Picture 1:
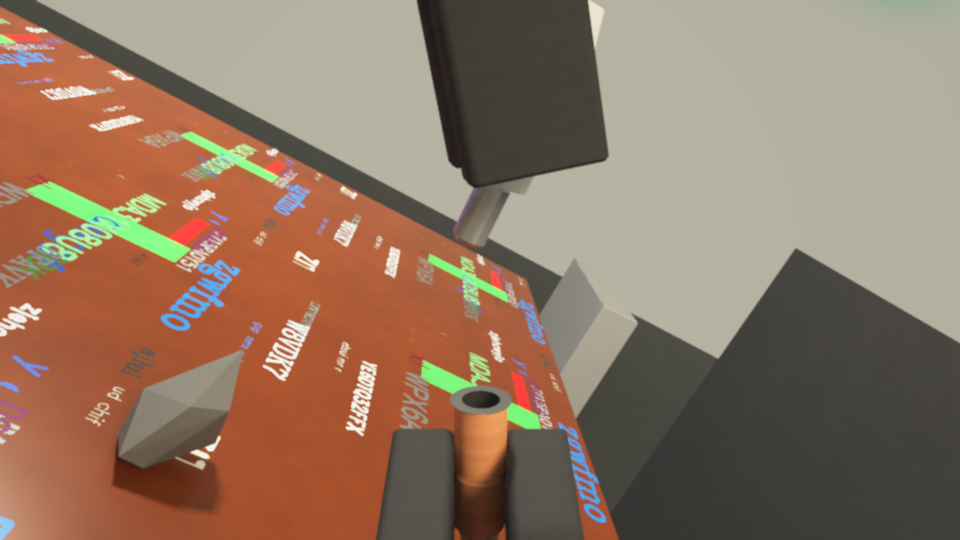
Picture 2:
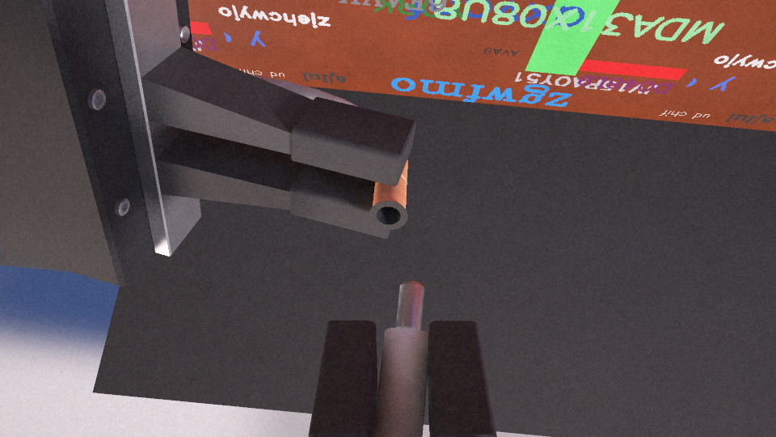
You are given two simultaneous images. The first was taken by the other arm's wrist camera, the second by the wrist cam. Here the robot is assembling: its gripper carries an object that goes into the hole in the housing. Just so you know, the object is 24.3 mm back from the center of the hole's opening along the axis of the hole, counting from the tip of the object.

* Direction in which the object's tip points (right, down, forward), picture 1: [-0.43, 0.86, 0.28]
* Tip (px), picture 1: (466,242)
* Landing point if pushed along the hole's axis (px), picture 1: (465,381)
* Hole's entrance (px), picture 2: (388,215)
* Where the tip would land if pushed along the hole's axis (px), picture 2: (414,211)
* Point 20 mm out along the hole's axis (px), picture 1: (482,280)
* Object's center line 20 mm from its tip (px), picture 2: (403,376)

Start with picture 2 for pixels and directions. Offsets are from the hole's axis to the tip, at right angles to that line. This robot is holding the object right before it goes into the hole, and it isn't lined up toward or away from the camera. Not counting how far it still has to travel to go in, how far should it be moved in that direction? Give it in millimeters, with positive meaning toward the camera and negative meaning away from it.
-1.9 mm

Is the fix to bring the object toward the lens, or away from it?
Away from the lens, 1.9 mm.
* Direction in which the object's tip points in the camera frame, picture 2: [0.11, -0.91, 0.40]
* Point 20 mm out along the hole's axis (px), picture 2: (383,273)
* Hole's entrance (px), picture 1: (481,399)
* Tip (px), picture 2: (412,283)

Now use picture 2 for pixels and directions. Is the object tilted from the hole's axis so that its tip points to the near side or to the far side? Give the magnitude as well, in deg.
25° to the near side
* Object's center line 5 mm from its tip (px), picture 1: (480,214)

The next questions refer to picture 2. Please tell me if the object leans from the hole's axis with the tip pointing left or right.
Right

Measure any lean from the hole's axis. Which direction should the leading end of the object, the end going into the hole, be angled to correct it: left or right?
left

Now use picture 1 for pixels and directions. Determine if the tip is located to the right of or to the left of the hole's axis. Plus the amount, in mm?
2.5 mm left

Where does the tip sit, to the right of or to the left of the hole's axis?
Left
